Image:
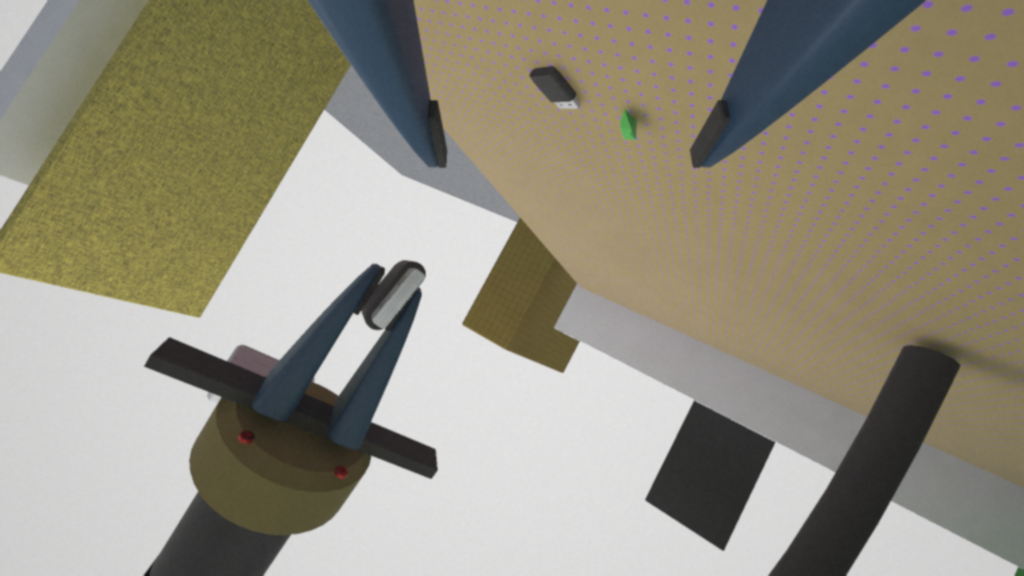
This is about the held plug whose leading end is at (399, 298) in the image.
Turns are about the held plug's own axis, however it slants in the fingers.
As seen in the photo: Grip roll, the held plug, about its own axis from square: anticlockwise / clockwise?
clockwise
